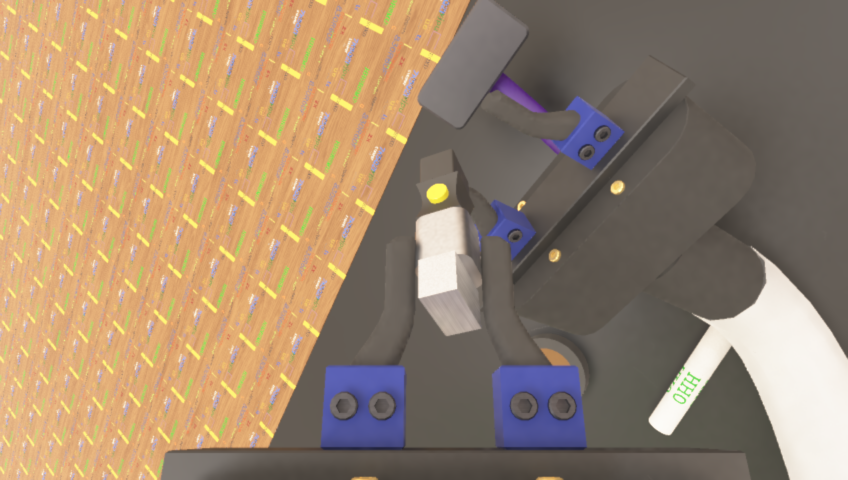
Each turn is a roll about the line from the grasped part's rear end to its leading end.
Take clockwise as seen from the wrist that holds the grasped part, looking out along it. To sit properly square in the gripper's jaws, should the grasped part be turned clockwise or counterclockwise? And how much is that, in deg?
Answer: clockwise, 23°

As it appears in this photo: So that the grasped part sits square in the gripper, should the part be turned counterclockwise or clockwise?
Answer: clockwise
